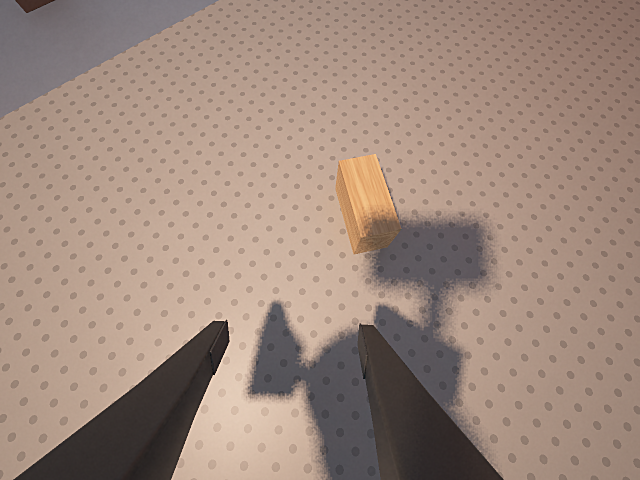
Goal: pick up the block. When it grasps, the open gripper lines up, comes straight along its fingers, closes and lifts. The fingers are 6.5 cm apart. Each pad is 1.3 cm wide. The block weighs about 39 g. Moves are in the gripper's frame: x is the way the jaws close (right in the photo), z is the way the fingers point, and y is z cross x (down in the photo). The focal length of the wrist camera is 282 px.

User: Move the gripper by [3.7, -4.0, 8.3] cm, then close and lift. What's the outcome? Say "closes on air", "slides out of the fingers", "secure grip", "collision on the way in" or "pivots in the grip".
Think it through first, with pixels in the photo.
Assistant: Open fingertips: [309, 211] and [399, 214]
Their height above the table: 2.5 cm
Way in: clear.
The fingers overlap it by 2.5 cm from their tips.
Width at the pads: 2.7 cm
Once gripped, the pads press on it head-on.
Weight: about 39 g
Center of mass: [364, 206]
The pads can hold that.
Answer: secure grip
